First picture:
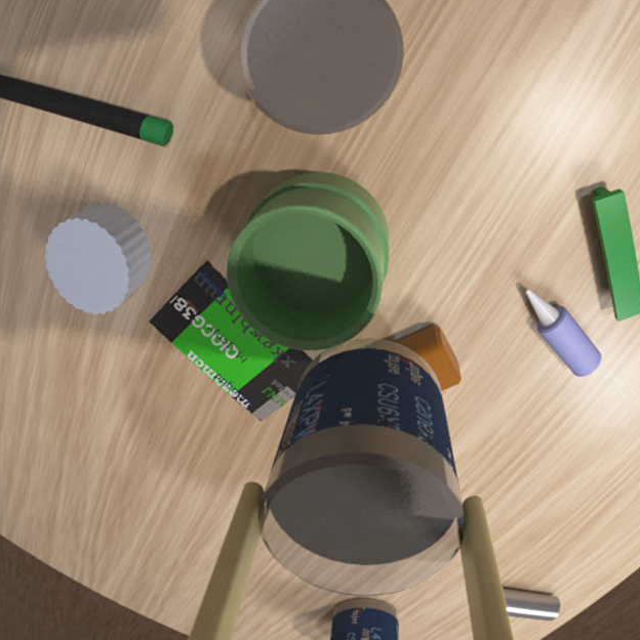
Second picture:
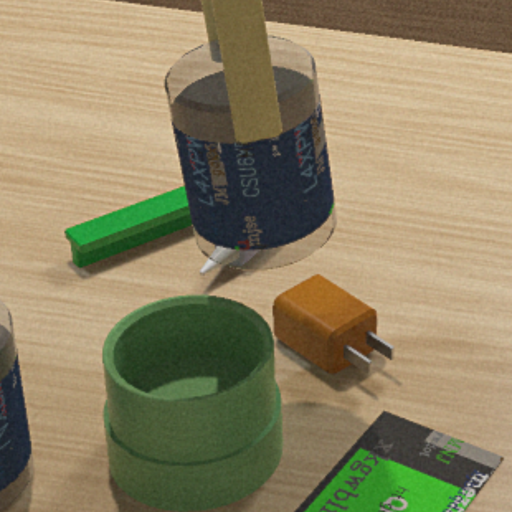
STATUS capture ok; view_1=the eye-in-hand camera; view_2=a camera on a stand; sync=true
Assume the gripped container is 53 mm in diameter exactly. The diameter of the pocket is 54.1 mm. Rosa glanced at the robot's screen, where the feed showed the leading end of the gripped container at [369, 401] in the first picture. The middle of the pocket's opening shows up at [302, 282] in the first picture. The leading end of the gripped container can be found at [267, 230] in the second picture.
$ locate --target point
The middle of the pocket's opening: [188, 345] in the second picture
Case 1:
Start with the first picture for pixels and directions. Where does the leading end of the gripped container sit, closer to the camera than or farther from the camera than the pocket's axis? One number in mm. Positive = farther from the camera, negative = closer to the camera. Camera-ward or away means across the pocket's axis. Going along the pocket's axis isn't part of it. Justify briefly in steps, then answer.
The first picture: leading end at [369, 401], pocket at [302, 282]
The second picture: leading end at [267, 230], pocket at [188, 345]
Let g be the gap along the axis, d the offset away from the first picture's camera, and s the offset to the right in the first picture
s ≈ 33.9 mm
In the first picture it looks 31.2 mm out along the axis: 0.43 g + 0.89 d - 0.18 s = 31.2
In the second picture it looks 40.0 mm out along the axis: 0.78 g - 0.05 d + 0.63 s = 40.0
Solving: g = 25.8 mm, d = 29.5 mm
Answer: 29.5

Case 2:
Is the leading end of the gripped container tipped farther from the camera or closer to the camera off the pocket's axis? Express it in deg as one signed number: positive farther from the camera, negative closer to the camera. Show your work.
If it were straight, the gripped container would be seen about 37° from end-on
It's seen about 31° from end-on
Its tail end leans 37 - 31 = 6° closer to the camera, so its leading end points farther from the camera
Answer: 6
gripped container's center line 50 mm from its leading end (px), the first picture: [363, 488]
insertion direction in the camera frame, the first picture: [0.04, -0.33, 0.94]
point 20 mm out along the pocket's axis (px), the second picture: [185, 301]
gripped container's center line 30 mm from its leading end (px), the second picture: [255, 164]
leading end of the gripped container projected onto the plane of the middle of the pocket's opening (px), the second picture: [269, 285]
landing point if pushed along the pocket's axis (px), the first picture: [372, 363]

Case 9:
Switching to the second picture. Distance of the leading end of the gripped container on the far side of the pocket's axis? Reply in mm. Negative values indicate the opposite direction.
32.5

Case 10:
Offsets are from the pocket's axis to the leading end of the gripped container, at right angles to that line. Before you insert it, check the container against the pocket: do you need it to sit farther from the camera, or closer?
Closer
